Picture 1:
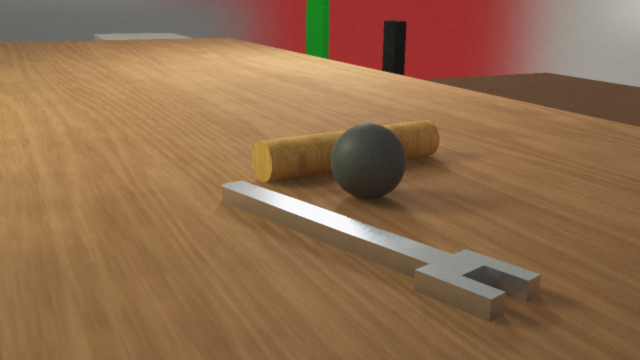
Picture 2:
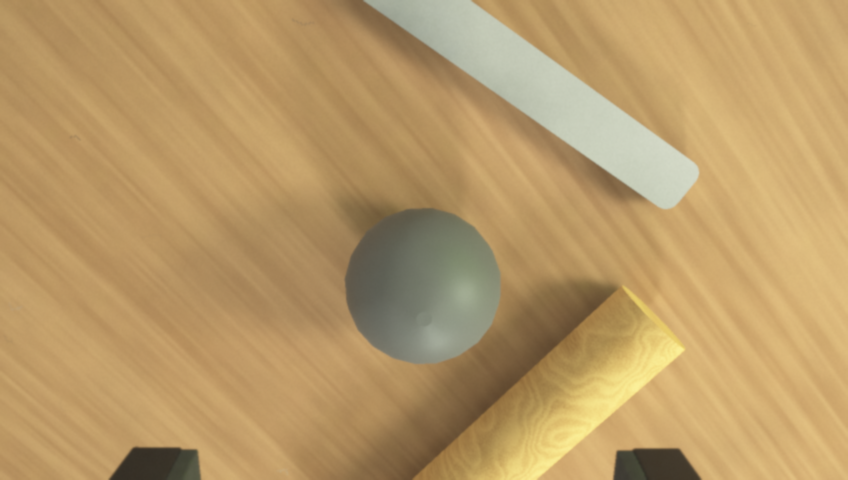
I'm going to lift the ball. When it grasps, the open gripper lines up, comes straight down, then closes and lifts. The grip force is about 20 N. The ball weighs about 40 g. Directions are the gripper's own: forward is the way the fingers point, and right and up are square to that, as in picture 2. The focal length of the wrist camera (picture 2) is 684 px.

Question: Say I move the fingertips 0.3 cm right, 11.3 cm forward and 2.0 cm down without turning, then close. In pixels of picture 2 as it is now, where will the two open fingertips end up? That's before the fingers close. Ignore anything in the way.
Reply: (322, 297) and (516, 298)

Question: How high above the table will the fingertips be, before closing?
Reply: 3.3 cm

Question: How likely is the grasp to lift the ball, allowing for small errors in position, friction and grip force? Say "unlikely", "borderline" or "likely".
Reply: borderline
